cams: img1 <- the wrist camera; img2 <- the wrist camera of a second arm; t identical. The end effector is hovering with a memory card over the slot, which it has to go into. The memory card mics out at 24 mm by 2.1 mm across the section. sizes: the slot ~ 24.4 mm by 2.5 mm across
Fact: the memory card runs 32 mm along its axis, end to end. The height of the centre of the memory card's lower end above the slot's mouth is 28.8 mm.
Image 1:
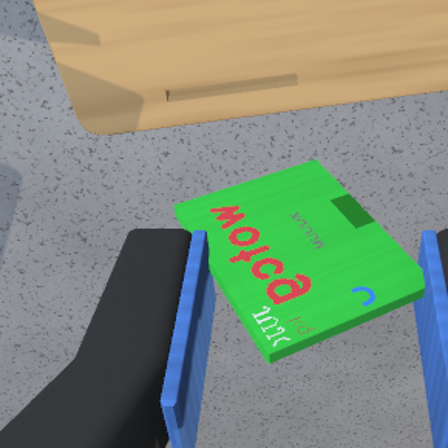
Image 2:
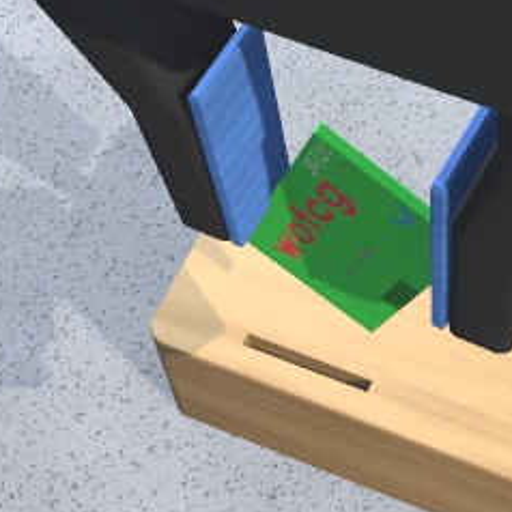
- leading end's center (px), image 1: (247, 186)
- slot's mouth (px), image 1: (231, 87)
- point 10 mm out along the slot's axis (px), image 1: (232, 117)
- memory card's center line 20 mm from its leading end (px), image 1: (309, 263)
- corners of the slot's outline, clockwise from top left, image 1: (164, 90), (296, 73), (298, 85), (168, 102)
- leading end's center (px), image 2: (310, 281)
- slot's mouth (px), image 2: (307, 362)
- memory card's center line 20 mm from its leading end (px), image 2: (360, 228)
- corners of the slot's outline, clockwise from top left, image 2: (248, 333), (372, 380), (367, 392), (242, 344)
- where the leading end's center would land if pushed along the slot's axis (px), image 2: (316, 370)
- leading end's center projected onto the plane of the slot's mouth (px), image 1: (244, 90)
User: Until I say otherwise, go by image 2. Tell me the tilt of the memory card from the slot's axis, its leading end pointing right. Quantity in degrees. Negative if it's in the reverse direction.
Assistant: -20
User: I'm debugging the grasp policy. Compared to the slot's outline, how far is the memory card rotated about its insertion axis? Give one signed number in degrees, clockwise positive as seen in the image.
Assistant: 5°
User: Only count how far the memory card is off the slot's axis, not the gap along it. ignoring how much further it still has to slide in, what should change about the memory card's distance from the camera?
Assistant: make it farther
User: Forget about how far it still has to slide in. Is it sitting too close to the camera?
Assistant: Yes
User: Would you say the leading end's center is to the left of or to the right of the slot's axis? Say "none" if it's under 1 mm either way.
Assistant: right
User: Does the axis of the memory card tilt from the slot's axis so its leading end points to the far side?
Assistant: yes
